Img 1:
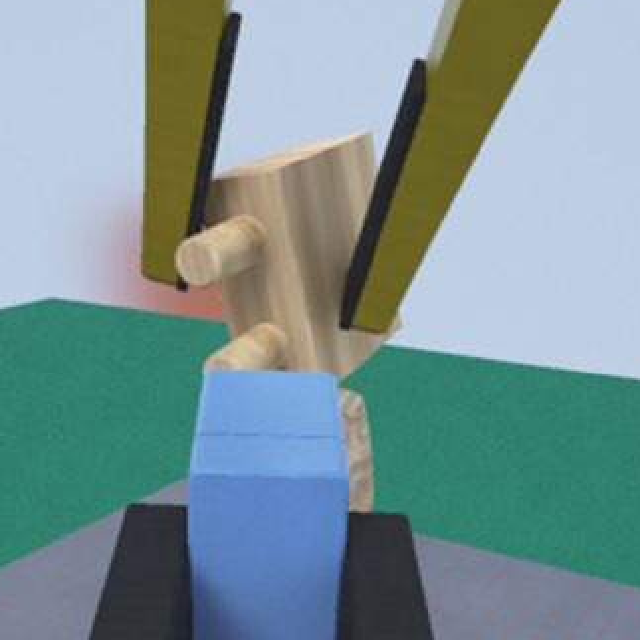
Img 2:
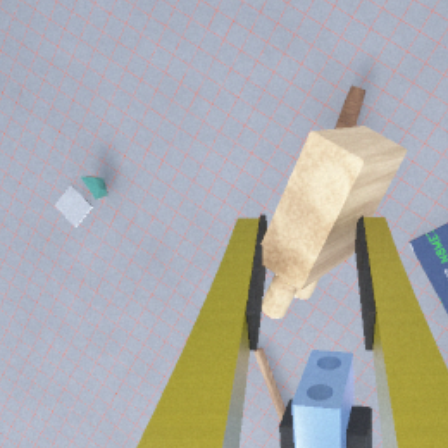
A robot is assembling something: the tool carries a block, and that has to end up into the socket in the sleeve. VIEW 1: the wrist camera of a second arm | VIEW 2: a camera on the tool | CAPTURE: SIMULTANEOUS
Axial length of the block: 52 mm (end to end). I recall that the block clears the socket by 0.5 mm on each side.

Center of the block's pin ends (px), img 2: (286, 301)
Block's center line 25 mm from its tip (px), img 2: (321, 229)
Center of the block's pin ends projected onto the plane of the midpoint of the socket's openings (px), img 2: (291, 393)
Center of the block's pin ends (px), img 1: (209, 322)
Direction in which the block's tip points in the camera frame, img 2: [-0.40, 0.83, 0.40]
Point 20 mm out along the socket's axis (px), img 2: (322, 321)
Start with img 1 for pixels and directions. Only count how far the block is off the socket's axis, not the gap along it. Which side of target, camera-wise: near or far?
Near.
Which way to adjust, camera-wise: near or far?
Far.
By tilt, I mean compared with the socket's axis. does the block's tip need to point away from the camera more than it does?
no
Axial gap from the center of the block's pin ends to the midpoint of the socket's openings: 31 mm
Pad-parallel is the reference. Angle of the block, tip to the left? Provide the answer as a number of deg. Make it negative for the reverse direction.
24
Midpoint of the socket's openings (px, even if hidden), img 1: (265, 493)
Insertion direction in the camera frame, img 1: [-0.02, 0.50, -0.87]
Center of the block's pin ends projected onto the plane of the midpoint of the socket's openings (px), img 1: (194, 414)
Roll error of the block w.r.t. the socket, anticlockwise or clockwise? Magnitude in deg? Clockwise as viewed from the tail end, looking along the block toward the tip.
15 degrees clockwise
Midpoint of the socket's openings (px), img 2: (324, 376)
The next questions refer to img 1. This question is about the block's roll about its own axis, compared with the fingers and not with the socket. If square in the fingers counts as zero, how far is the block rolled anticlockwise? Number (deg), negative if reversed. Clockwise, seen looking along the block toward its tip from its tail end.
-28
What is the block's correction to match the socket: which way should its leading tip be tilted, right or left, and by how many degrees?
Right, 26 degrees
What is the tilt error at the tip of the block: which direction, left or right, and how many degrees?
Left, 26°
